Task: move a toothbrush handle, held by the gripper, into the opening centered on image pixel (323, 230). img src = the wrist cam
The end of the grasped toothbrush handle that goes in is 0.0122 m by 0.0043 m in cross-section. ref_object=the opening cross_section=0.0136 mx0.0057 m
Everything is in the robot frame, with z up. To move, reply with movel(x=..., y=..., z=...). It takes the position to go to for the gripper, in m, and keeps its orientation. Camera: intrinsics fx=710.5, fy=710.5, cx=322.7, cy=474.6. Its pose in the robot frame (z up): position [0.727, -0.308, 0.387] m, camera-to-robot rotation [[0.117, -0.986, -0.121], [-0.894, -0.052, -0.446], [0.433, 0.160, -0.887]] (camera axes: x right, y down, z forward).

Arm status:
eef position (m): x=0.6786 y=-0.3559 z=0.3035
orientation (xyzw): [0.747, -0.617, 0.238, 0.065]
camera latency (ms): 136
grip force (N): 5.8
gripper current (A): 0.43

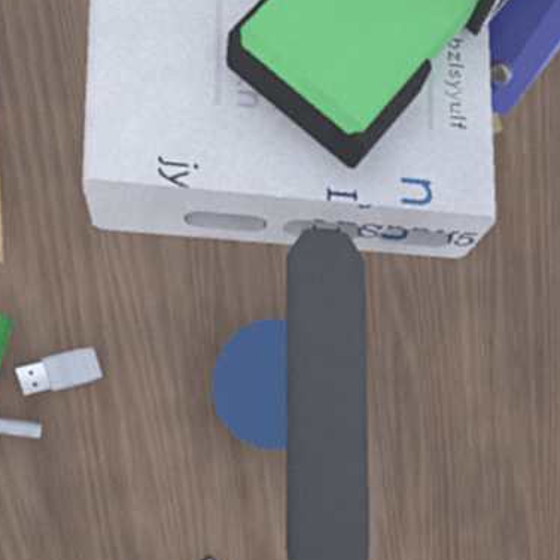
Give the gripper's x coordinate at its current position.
0.6786 m
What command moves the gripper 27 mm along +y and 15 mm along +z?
movel(x=0.6786, y=-0.3289, z=0.3185)
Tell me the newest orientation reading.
[0.747, -0.617, 0.238, 0.065]
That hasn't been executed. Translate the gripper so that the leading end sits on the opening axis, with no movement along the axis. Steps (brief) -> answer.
Now at x=0.6786 y=-0.3559 z=0.3035
Move by x=-0.0031 y=-0.0053 z=-0.0109
x: 0.6786 - 0.0031 = 0.6755
y: -0.3559 - 0.0053 = -0.3612
z: 0.3035 - 0.0109 = 0.2926
Final answer: movel(x=0.6755, y=-0.3612, z=0.2926)
